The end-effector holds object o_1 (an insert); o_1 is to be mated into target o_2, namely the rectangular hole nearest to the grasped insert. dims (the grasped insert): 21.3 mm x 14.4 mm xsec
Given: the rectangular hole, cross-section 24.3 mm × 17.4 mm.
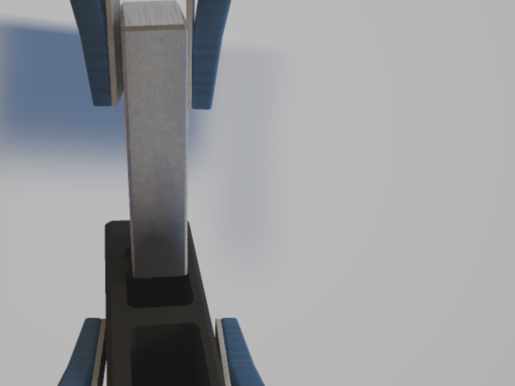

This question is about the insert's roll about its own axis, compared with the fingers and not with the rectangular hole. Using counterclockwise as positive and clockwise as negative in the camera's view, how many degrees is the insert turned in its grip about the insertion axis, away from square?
+11°

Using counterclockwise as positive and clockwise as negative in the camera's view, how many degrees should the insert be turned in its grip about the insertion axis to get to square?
-11°

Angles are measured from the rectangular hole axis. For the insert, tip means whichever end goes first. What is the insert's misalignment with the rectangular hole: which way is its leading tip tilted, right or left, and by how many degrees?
Right, 2 degrees

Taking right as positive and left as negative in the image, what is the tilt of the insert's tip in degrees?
2°

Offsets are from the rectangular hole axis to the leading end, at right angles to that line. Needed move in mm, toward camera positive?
4.8 mm
